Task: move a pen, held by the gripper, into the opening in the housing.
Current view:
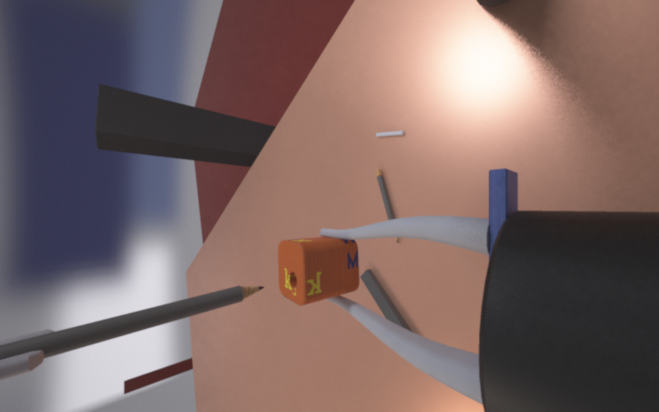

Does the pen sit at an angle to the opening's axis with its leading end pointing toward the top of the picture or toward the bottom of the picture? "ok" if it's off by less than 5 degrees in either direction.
ok
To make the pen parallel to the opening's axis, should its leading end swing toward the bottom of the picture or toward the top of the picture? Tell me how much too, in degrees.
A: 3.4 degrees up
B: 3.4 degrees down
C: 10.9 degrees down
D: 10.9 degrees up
B
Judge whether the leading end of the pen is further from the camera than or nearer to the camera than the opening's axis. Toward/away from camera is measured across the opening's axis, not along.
nearer
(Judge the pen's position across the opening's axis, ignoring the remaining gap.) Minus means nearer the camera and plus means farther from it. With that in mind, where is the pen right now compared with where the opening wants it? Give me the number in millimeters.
-3 mm
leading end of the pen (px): (263, 287)
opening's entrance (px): (293, 279)
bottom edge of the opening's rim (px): (294, 288)
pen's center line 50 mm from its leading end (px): (158, 315)
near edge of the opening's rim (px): (296, 278)
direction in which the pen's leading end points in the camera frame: [0.82, -0.07, 0.57]
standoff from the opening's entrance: 20 mm
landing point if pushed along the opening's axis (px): (295, 280)
